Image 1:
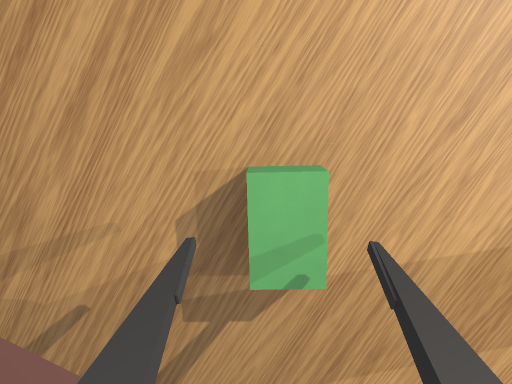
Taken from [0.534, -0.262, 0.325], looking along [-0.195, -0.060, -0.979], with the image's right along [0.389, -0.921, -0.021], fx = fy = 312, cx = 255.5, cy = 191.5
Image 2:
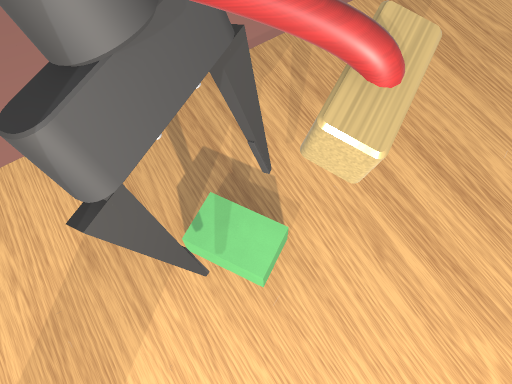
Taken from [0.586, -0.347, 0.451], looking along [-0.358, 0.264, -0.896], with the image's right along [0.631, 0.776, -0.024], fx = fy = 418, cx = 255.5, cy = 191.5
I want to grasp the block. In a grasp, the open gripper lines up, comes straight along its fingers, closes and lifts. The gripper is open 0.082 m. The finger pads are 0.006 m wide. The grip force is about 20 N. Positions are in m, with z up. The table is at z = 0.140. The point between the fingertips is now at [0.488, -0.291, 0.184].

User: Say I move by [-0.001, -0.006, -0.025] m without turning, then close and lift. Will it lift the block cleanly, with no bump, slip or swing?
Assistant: Yes.

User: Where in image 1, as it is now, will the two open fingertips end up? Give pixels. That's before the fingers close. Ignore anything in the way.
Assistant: [214, 230] and [361, 233]

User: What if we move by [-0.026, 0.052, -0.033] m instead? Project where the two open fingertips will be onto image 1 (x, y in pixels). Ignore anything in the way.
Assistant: [110, 227] and [248, 229]

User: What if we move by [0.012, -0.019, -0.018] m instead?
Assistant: [243, 222] and [398, 226]

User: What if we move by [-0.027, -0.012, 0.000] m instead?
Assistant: [199, 297] and [364, 302]

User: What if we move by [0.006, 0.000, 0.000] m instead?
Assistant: [200, 230] and [373, 234]
